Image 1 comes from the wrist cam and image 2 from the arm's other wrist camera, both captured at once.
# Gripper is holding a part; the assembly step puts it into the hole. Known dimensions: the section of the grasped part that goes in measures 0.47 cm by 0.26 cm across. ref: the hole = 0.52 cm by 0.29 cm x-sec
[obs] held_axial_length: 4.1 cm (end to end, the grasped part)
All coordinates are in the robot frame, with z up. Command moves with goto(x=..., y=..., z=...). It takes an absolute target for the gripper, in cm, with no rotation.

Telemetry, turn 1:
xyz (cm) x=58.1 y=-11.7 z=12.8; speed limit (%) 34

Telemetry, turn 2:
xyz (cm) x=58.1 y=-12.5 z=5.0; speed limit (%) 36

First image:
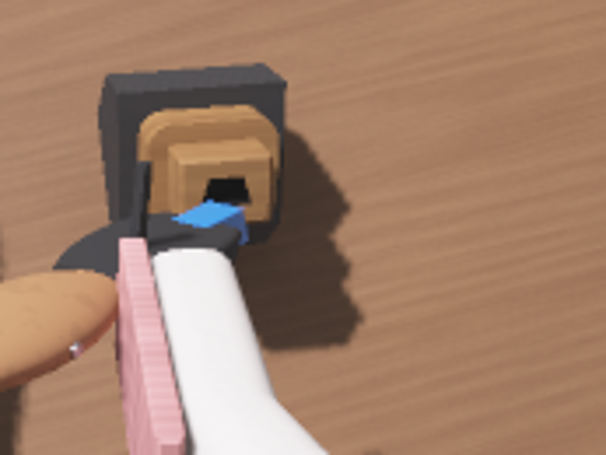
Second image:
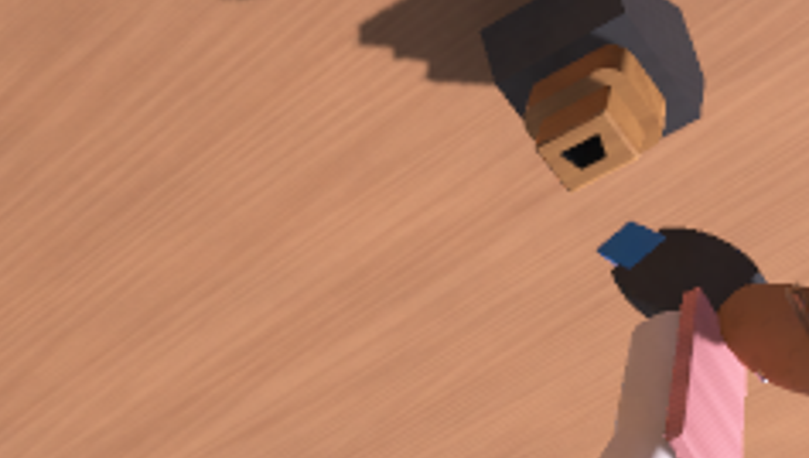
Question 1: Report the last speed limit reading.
36%

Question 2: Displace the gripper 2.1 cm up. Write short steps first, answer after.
Now at x=58.1 y=-12.5 z=5.0
Move by x=0.0 y=0.0 z=2.1
x: 58.1 + 0.0 = 58.1
y: -12.5 + 0.0 = -12.5
z: 5.0 + 2.1 = 7.1
So: goto(x=58.1, y=-12.5, z=7.1)

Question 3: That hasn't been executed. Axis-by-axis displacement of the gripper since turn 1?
x=0.0 y=-0.8 z=-7.8
